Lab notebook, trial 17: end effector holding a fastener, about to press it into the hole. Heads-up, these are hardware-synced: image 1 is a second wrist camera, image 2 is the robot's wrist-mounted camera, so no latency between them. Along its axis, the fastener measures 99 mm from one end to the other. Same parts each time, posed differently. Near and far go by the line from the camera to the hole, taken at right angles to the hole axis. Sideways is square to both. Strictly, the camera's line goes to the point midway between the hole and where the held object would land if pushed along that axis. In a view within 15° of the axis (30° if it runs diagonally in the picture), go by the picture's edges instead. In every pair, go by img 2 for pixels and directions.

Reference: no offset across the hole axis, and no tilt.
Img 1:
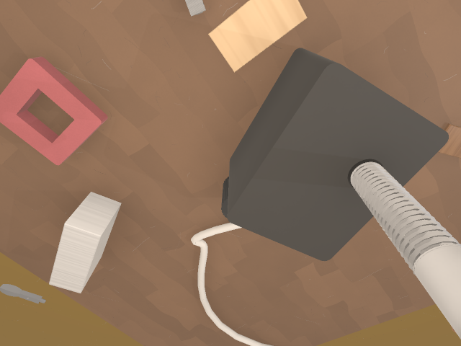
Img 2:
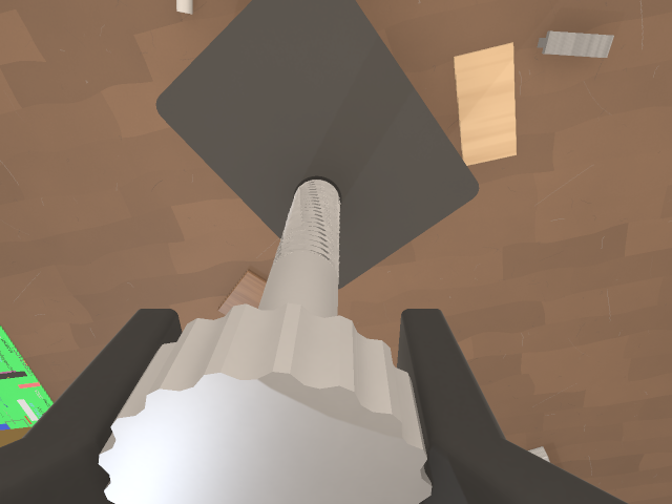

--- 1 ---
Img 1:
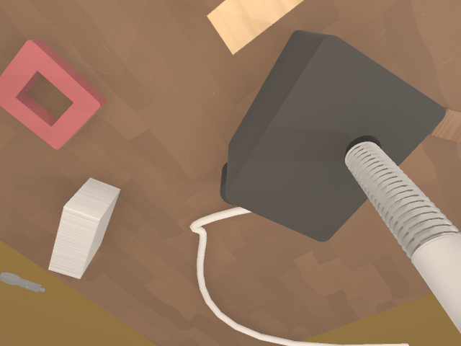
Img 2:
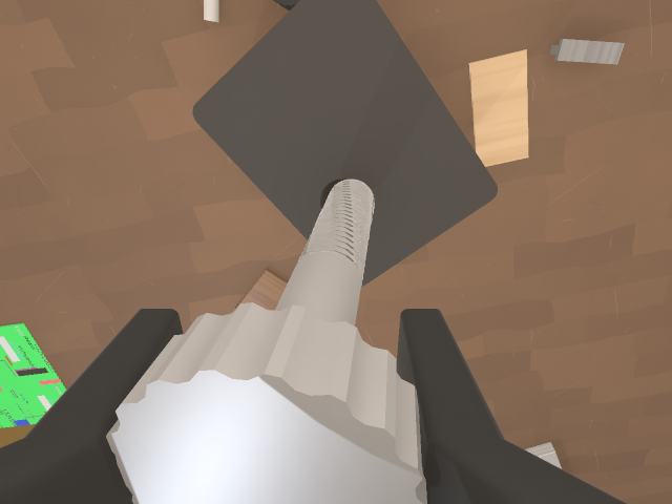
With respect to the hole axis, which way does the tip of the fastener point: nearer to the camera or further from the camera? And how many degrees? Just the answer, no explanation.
0°
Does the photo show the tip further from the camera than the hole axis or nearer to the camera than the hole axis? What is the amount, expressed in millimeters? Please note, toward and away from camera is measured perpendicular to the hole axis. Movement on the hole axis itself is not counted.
nearer, 3.0 mm
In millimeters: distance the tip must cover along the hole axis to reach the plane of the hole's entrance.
7.3 mm

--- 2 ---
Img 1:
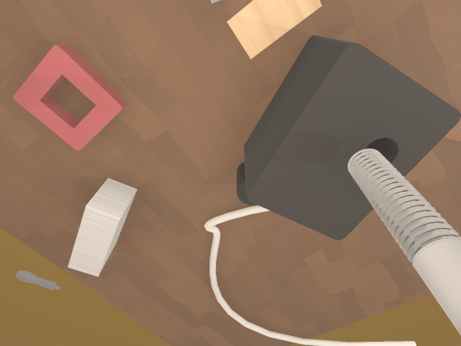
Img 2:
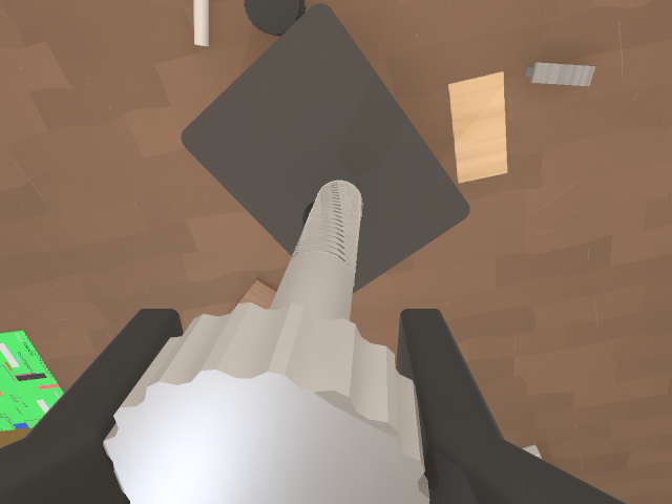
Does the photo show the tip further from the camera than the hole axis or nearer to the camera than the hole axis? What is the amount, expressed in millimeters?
nearer, 12.3 mm
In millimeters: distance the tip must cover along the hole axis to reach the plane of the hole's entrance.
11.6 mm

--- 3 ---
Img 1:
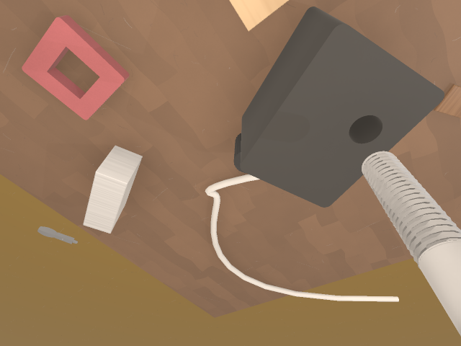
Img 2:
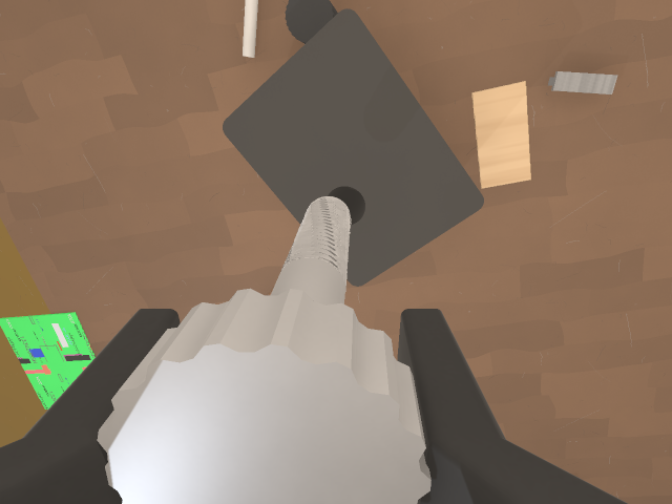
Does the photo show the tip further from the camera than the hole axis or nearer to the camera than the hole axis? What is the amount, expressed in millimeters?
nearer, 2.1 mm
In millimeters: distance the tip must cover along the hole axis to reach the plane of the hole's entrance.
26.0 mm

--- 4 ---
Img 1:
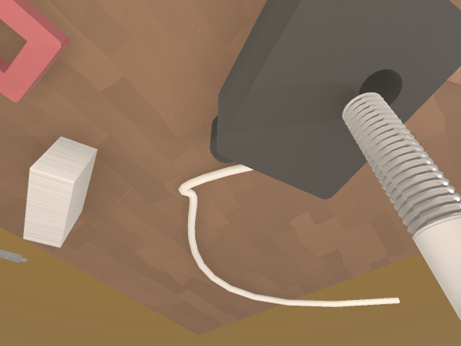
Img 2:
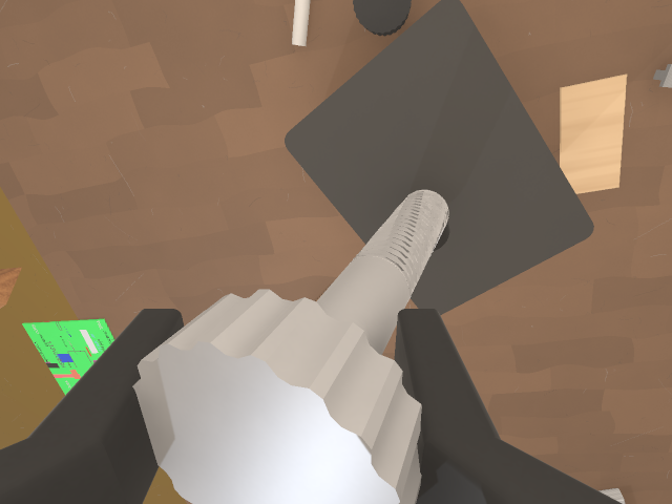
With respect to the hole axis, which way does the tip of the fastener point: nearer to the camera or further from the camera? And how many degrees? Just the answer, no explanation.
further, 5°
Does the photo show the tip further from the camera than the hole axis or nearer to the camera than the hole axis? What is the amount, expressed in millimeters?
nearer, 9.8 mm
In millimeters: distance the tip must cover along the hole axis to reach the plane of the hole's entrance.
5.6 mm

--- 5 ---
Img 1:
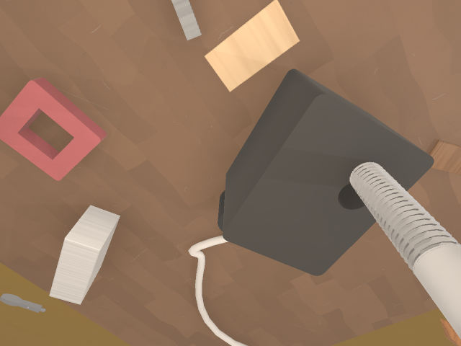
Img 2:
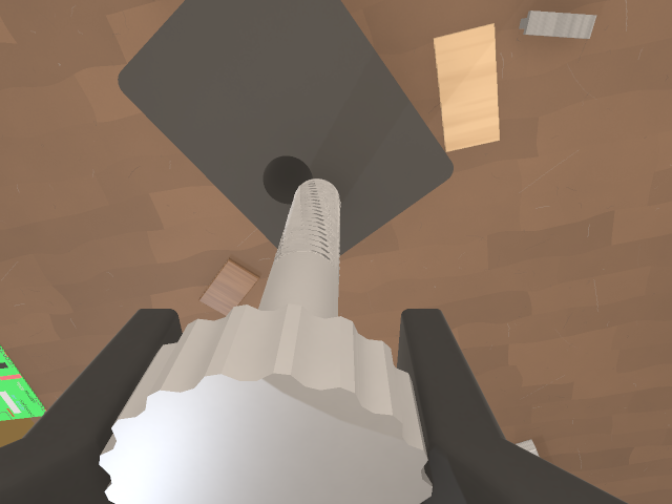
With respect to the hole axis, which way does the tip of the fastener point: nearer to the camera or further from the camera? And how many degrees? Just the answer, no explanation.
0°
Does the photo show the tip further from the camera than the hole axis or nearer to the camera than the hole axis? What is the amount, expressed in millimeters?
further, 3.4 mm
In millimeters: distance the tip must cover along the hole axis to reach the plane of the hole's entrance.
0.5 mm
